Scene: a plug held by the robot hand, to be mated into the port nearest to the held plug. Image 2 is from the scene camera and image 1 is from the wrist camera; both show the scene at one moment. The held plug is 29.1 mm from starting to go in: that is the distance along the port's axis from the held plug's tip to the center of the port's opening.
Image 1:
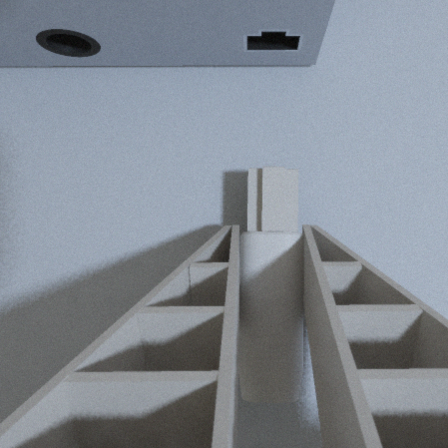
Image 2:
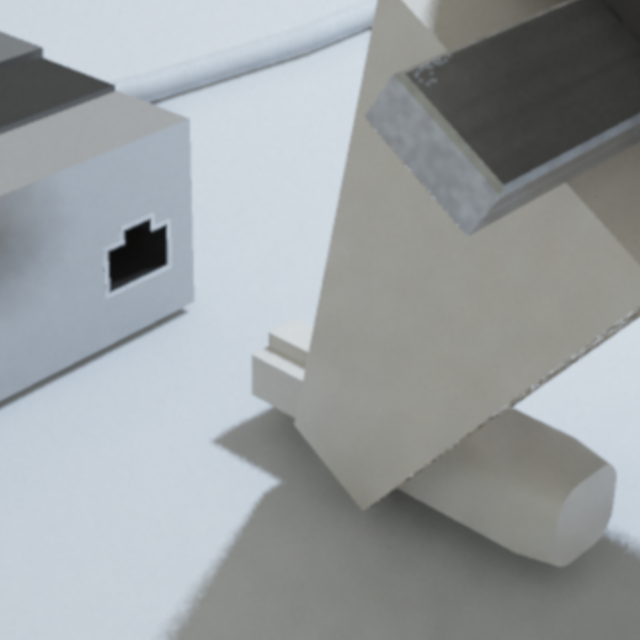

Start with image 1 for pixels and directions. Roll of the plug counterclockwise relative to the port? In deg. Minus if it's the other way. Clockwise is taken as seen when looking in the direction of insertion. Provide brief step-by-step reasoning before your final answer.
Across its tip, its midline runs from (248, 170) to (297, 171)
Matched to the port, that would run from (248, 170) to (297, 171)
So it's rolled about 0°
Answer: 0
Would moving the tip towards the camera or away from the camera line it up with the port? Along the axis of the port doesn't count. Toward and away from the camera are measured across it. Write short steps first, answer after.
Image 1: tip at (272, 170), port at (272, 43)
Image 2: tip at (279, 358), port at (138, 258)
Let g be the gap along the axis, d the offset away from image 1's camera, and s the offset to the right in image 1
s ≈ -0.4 mm
In image 1 it looks 28.5 mm out along the axis: 0.9 g + 0.43 d = 28.5
In image 2 it looks 4.3 mm across the axis (down is positive): 0.75 d - 0.66 s = 4.3
Solving: g = 29.1 mm, d = 5.4 mm
Answer: Towards
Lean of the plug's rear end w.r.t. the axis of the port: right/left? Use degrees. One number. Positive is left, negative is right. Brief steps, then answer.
Tip at (272, 170)
50 mm back along its center line: (269, 386)
If it were straight, that would be at (274, 386)
The difference has a component of 5.0 px left
At about 4.37 px/mm, that's 5.0 / 4.37 = 1.1 mm
Its rear end leans asin(1.1 / 50) = 1° that way, so its tip points right
Answer: 1
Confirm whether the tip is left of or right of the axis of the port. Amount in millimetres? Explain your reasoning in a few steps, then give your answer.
Tip at (272, 170), port at (272, 43)
Gap along the axis ≈ 29.1 mm
Pushed straight in, it lands at (271, 53)
Its miss has a component of 1.5 px left
Scale that way ≈ 4.2 px/mm
Offset = 1.5 / 4.2 = 0.4 mm
Answer: Left, 0.4 mm
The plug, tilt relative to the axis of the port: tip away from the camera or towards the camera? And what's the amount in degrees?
0°
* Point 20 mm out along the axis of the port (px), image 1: (273, 127)
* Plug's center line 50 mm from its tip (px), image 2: (572, 508)
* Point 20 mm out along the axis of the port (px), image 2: (233, 303)
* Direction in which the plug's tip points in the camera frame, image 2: [-0.72, -0.31, 0.61]
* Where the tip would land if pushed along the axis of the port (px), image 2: (139, 289)
